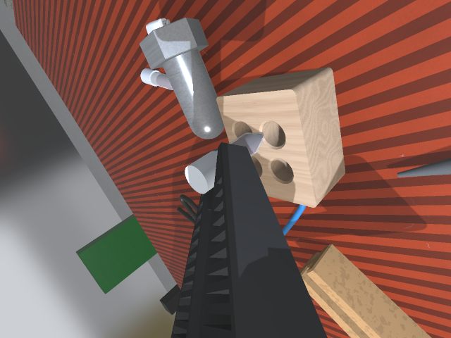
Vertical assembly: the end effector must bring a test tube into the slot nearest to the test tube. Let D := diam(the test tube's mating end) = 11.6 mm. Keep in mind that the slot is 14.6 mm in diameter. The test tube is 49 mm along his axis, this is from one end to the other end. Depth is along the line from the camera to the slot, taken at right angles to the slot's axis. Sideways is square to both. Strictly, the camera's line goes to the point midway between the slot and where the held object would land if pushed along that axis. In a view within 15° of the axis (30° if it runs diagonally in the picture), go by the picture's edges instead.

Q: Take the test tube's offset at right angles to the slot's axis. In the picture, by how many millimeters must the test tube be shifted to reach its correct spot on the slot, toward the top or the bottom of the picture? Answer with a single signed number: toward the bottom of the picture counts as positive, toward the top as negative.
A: +3.0 mm
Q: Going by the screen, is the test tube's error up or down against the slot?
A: The error is up on the screen.
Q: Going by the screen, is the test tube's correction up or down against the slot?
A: The correction is down on the screen.
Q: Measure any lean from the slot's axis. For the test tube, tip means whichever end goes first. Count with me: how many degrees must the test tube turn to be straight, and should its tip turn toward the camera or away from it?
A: 4 degrees, toward the camera.
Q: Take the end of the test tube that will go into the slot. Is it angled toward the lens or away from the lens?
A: Away from the lens
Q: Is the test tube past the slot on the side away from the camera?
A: Yes
